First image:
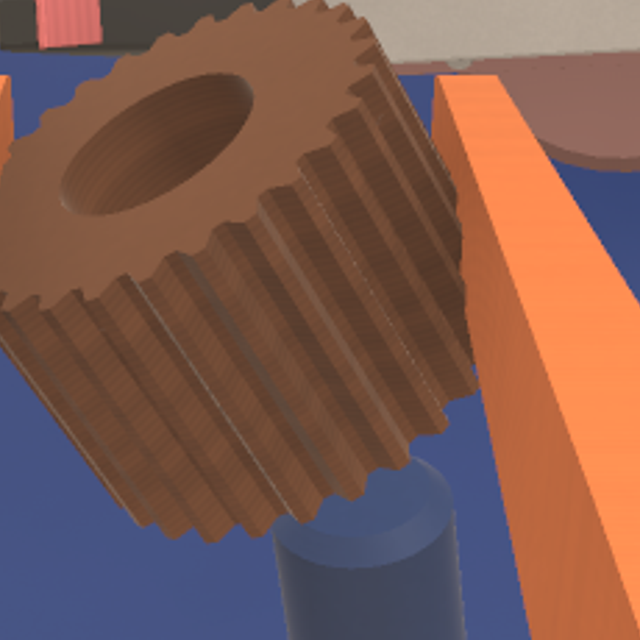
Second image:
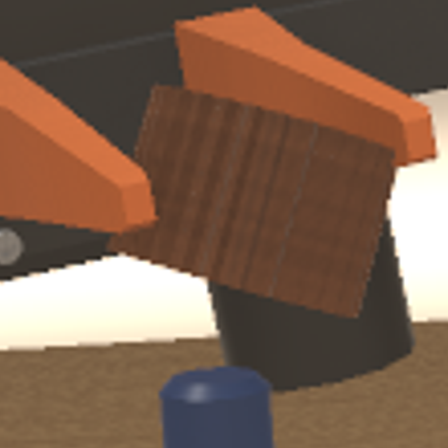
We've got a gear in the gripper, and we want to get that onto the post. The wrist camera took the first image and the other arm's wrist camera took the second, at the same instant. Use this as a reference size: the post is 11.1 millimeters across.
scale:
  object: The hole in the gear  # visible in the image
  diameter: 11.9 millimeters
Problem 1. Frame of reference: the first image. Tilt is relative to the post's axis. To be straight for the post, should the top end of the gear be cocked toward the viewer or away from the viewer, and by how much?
Away from the viewer, 2°
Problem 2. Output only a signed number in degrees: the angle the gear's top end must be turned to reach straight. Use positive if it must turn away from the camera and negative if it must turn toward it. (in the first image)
2
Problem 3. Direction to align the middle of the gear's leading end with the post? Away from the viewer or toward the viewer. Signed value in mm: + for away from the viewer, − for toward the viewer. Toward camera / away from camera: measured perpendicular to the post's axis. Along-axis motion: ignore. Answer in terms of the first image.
-0.1
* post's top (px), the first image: [358, 489]
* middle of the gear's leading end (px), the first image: [299, 368]
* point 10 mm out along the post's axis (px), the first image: [341, 351]
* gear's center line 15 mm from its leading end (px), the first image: [173, 170]
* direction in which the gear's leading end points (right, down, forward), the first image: [0.47, 0.76, 0.45]
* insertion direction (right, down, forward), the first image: [0.13, 0.88, 0.46]
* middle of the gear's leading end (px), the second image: [232, 284]
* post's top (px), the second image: [213, 376]
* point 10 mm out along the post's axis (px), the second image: [207, 278]
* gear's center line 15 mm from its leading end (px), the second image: [272, 139]
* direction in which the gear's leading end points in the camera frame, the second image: [-0.26, 0.96, -0.12]
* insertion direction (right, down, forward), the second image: [0.06, 1.00, 0.03]
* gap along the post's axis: 9.1 mm
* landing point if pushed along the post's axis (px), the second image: [238, 373]
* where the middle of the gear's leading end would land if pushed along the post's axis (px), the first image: [316, 493]
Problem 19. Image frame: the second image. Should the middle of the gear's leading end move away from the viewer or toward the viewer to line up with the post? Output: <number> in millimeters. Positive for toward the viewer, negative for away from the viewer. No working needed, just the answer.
0.5
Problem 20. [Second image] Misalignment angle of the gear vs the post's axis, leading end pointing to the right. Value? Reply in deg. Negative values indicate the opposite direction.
-19
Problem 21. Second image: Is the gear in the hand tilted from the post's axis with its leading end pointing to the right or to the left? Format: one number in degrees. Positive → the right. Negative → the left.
-19
